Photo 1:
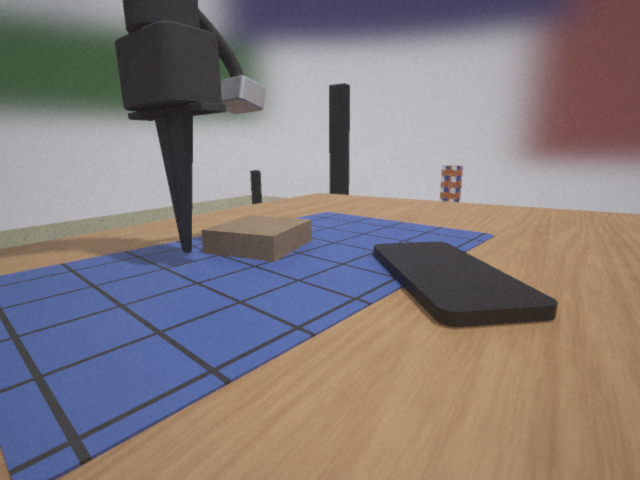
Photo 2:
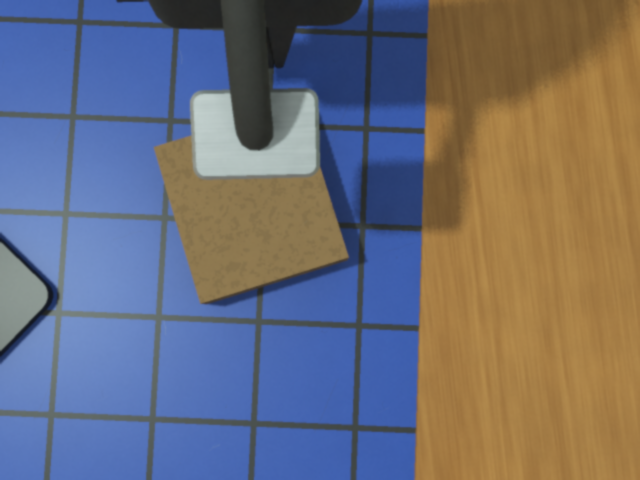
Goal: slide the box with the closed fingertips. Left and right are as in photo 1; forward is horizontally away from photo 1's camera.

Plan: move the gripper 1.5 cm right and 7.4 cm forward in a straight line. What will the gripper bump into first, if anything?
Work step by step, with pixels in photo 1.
Path of the gripper's tip: (187, 252) to (223, 234)
Height above the table: 1.0 cm to 1.0 cm
After 2.7 cm, a finger hits the box at (201, 229).
Answer: The box
